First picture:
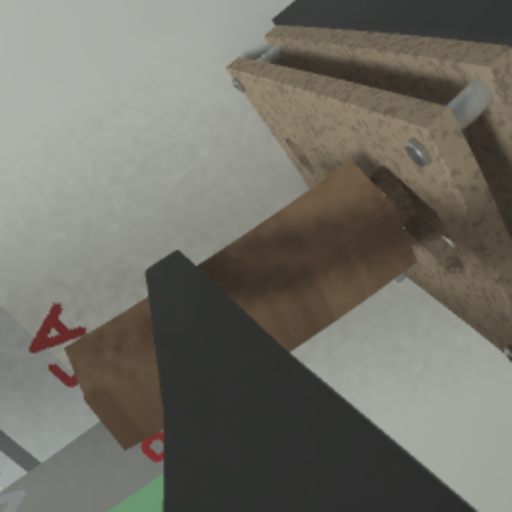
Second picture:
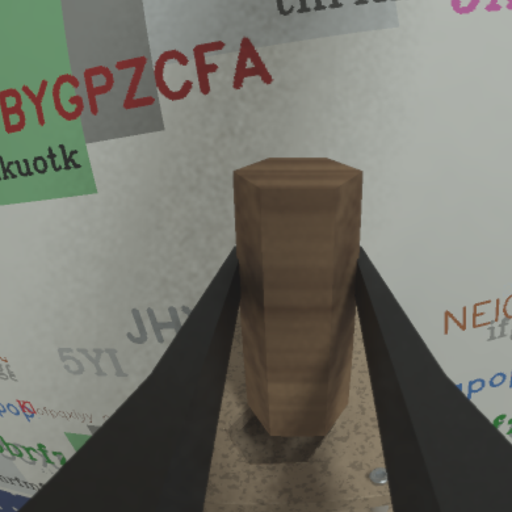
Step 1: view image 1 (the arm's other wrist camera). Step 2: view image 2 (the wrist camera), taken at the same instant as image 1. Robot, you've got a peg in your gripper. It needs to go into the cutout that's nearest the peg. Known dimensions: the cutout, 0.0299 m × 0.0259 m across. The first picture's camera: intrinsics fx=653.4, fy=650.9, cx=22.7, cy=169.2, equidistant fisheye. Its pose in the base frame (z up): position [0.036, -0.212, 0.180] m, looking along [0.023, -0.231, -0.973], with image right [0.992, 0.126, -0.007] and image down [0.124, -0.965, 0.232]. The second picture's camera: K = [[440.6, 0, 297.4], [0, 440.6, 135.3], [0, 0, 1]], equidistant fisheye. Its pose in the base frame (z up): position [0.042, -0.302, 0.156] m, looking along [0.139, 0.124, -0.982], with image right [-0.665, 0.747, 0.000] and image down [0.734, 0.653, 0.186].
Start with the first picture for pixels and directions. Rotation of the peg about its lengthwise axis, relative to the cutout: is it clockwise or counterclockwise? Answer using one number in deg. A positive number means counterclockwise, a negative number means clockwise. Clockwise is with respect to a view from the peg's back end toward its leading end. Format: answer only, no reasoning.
0
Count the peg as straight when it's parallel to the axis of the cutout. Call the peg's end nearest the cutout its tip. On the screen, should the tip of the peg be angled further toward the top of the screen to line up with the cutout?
Yes
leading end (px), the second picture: (297, 404)
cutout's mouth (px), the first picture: (416, 222)
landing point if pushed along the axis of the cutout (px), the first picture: (397, 197)
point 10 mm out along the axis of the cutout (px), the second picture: (274, 403)
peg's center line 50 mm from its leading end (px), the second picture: (297, 248)
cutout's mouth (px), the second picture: (278, 426)
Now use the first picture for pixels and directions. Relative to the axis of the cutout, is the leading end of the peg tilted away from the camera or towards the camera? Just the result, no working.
away
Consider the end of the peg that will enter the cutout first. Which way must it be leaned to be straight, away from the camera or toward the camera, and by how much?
Toward the camera, 3°
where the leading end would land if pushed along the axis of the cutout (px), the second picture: (299, 418)
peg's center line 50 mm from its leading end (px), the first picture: (176, 350)
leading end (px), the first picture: (376, 215)
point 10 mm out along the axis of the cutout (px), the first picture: (381, 253)
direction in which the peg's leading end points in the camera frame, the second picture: [0.00, 0.98, 0.19]
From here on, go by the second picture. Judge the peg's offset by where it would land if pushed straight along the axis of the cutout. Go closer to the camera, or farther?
Closer.
